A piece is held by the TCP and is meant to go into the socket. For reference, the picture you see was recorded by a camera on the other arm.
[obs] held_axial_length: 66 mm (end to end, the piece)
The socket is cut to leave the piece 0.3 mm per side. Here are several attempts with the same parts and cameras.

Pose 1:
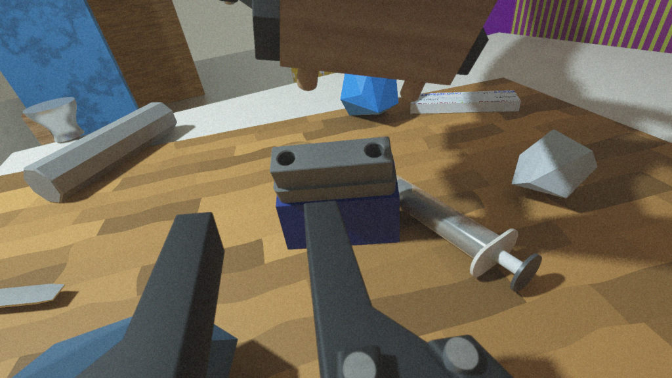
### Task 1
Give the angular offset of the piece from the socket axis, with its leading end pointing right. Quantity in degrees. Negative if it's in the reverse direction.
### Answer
-14.9
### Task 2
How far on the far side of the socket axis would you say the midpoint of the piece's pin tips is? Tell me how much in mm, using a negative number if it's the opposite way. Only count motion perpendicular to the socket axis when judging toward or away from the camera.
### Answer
6
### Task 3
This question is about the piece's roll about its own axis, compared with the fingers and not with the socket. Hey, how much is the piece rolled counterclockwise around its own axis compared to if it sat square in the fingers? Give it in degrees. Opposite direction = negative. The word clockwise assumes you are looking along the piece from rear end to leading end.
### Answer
-3.6

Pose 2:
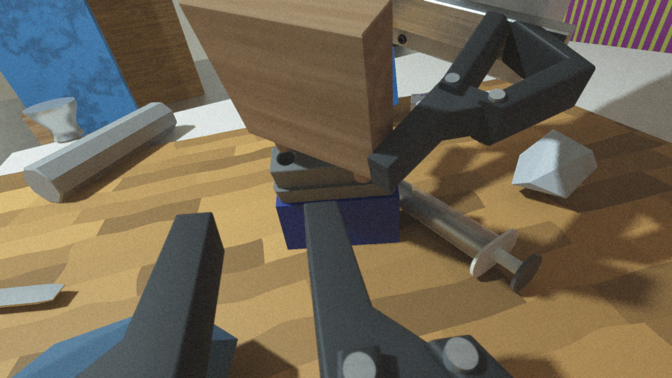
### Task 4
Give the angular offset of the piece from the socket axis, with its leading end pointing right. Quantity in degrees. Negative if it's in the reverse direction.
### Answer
1.8
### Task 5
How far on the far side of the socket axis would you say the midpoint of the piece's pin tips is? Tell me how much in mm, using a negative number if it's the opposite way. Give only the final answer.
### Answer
-6
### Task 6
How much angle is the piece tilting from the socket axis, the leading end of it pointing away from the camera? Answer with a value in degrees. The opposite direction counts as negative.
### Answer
-1.9
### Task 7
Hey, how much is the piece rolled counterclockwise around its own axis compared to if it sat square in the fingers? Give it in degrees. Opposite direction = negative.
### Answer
12.2

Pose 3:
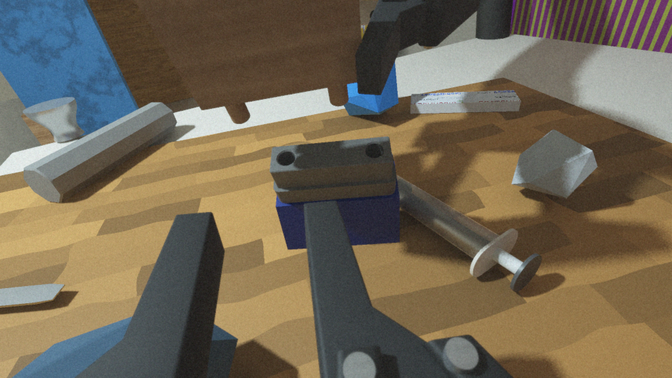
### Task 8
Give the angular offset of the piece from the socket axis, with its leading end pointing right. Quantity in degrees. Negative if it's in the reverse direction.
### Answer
-0.1
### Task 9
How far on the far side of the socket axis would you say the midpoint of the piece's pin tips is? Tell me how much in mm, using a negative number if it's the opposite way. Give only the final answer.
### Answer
8
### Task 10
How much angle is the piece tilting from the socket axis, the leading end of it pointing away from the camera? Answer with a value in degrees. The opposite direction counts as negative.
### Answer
-3.4
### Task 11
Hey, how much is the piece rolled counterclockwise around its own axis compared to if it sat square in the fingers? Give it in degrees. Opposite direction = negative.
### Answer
21.3

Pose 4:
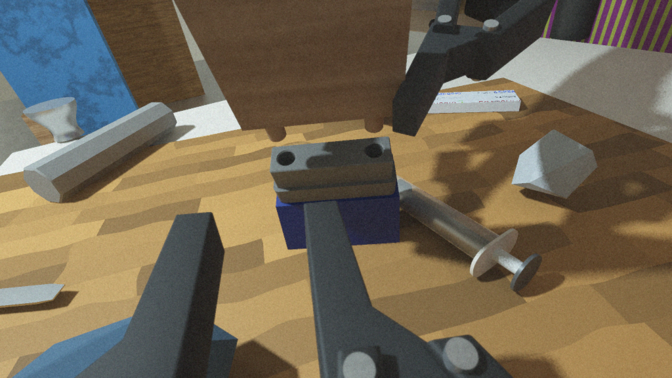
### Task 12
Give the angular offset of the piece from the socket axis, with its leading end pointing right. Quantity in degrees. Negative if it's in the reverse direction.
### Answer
-0.2
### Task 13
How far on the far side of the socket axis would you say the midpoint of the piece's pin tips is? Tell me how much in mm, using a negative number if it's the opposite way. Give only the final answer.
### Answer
0
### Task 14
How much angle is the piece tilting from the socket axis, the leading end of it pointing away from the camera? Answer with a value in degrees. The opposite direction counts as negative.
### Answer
0.0
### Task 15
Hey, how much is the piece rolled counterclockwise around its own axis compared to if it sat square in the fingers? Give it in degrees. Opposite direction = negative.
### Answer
26.2

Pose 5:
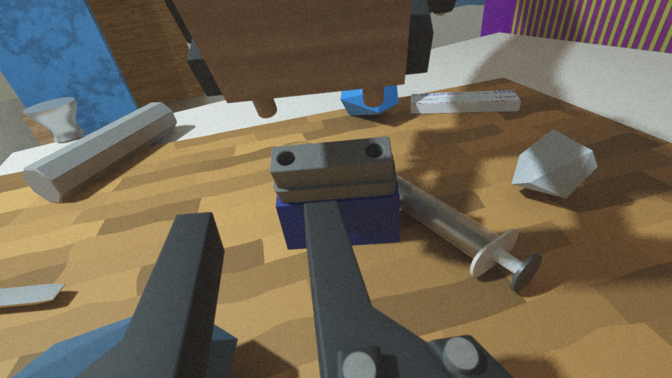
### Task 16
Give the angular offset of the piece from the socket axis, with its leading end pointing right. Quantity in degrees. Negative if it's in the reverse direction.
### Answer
0.0
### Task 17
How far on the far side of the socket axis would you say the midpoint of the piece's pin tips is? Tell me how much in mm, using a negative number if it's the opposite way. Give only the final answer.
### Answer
0
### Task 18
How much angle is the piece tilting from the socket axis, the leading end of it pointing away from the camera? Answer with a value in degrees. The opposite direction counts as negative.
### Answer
0.0
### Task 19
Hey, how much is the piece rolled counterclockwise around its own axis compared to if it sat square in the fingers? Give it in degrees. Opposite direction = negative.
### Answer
0.0

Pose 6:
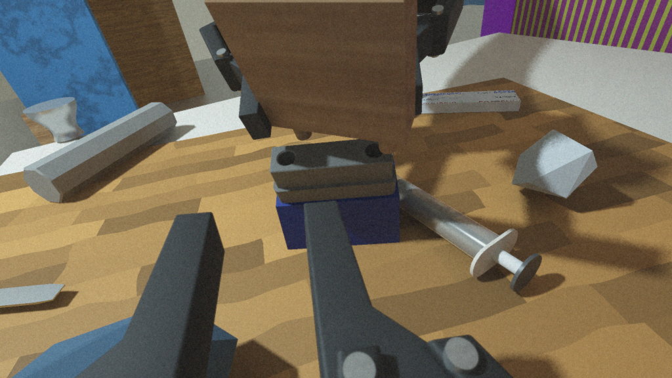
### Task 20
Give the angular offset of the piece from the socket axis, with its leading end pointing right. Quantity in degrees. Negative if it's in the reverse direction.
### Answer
4.5
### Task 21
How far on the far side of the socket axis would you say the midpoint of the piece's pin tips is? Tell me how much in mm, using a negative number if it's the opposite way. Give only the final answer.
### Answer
3
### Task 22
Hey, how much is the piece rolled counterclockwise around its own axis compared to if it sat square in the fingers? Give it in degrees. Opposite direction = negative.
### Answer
-21.0

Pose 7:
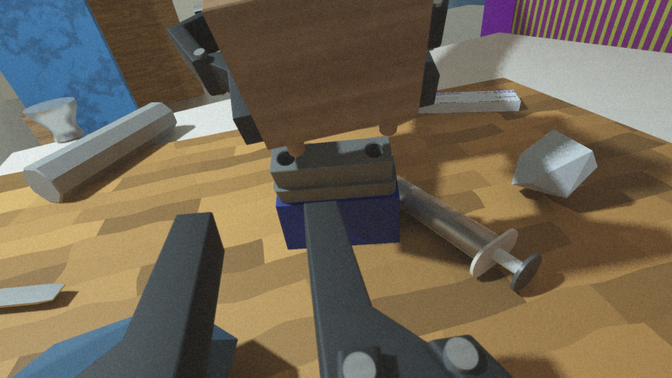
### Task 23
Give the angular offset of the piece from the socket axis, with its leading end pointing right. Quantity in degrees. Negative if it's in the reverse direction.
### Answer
0.5
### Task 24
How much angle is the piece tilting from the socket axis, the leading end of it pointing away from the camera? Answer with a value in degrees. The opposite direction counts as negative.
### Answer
0.0
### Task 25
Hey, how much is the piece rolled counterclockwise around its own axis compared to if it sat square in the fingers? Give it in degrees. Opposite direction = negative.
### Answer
0.0
